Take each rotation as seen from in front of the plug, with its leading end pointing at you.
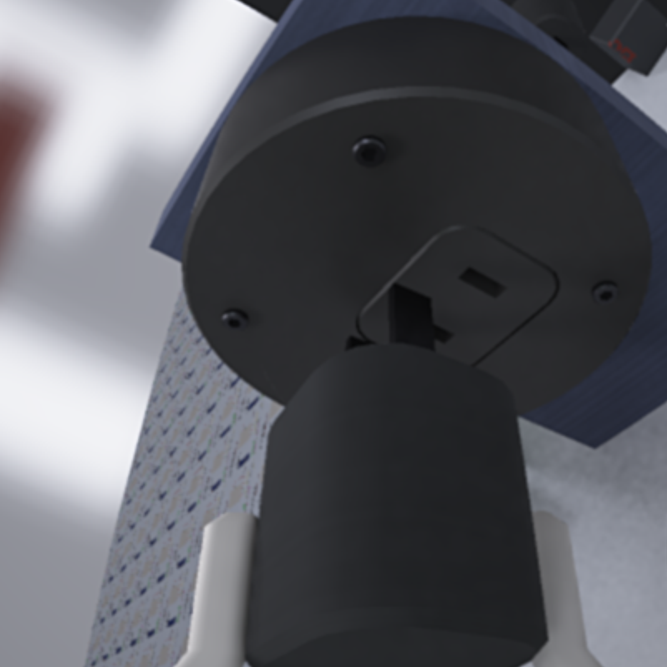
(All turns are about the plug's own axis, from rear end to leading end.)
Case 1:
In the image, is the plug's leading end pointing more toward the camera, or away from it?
away

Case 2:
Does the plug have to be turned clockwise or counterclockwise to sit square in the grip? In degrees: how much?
clockwise, 30°
